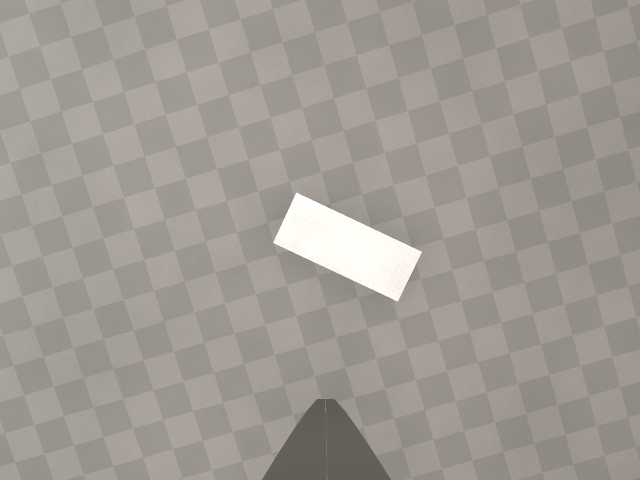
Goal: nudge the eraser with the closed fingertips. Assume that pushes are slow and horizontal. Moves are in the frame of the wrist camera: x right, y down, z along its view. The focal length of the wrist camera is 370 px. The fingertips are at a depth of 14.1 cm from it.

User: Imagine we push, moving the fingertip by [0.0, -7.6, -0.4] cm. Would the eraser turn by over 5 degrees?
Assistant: Yes.

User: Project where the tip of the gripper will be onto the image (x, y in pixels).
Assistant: [325, 211]

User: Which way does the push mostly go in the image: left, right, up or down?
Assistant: up

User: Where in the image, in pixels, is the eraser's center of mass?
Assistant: [346, 246]

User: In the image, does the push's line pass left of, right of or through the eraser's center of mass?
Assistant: Left of it

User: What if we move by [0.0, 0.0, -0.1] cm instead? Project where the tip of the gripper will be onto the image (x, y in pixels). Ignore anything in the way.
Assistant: [325, 412]
